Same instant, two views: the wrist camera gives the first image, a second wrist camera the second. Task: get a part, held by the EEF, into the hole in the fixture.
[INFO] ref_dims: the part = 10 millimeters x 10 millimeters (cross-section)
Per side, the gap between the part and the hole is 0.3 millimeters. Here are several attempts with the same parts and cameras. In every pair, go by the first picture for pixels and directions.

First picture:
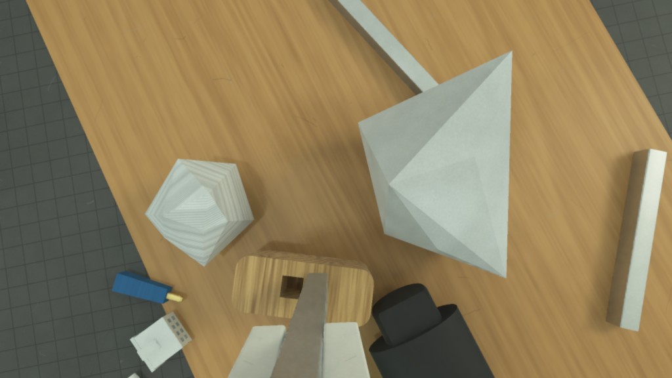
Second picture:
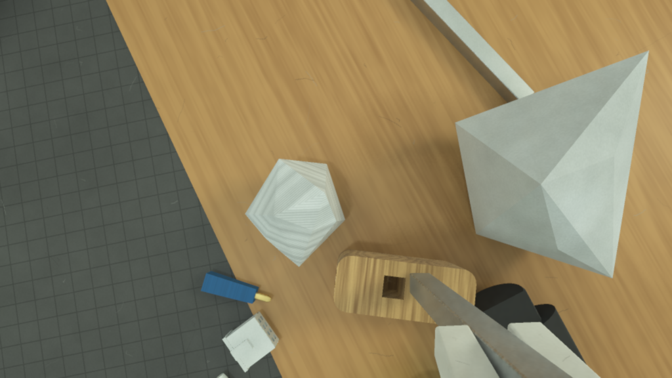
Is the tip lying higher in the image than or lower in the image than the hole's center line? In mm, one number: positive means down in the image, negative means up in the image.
-2.2

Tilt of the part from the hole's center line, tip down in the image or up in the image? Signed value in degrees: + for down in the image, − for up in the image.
-2

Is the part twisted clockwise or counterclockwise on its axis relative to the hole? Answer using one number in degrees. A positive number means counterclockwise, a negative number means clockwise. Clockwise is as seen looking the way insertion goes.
7

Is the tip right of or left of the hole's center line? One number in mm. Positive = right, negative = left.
12.7
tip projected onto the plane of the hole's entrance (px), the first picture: (317, 283)

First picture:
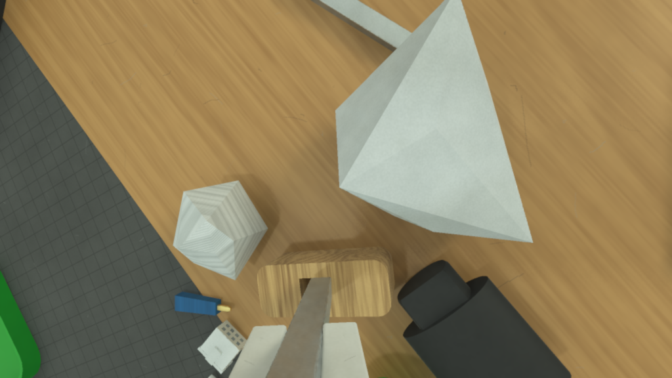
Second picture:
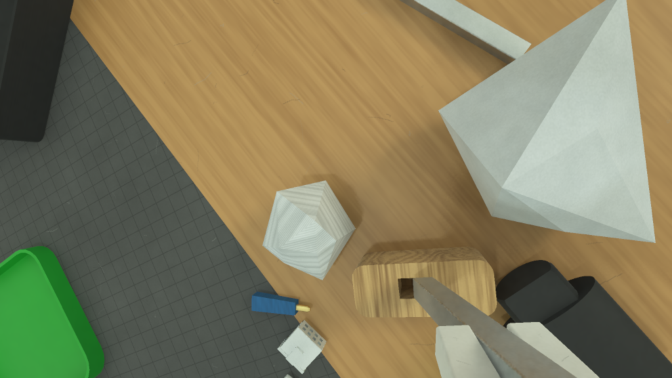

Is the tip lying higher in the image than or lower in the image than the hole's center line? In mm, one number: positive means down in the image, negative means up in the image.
-2.1

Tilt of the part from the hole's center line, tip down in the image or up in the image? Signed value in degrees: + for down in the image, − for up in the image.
8

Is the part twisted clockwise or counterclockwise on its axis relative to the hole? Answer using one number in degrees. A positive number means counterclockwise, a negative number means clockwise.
-3

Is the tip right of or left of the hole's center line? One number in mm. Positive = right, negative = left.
6.9
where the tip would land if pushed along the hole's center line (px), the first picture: (323, 285)

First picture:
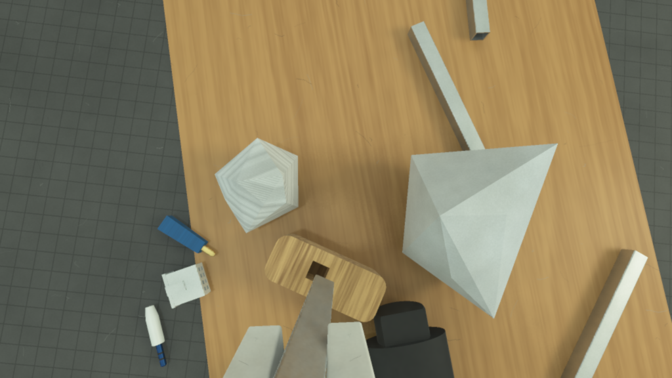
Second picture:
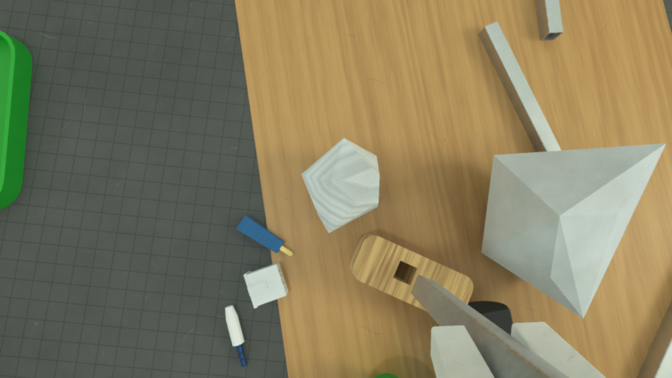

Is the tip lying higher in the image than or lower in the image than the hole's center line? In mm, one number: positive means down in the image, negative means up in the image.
2.9

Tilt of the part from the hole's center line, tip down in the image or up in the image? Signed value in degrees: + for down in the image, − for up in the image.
-1

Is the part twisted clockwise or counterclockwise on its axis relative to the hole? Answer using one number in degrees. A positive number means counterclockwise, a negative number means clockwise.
1

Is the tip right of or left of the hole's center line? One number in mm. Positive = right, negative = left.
2.3
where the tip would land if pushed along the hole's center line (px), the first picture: (321, 278)

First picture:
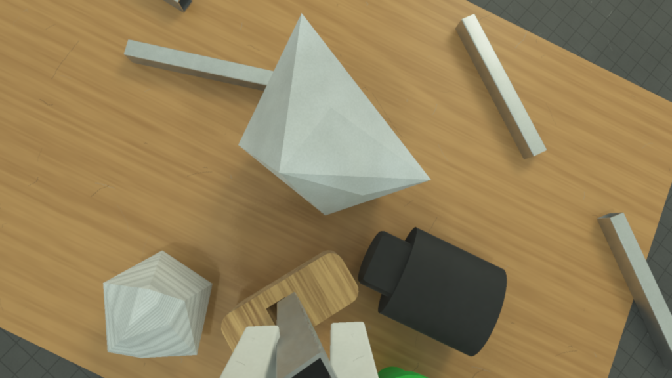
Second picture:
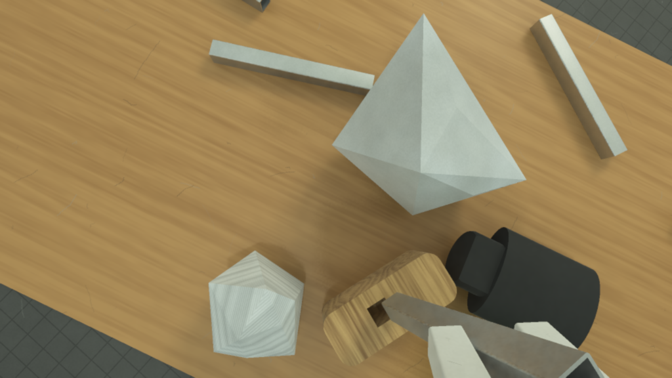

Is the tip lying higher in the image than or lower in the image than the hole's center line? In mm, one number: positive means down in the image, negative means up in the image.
-4.1

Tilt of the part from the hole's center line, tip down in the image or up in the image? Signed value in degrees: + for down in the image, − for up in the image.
4

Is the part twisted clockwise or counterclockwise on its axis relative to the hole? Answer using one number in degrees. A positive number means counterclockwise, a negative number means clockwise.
-1

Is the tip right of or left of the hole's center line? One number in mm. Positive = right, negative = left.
5.4
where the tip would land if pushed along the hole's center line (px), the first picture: (291, 303)
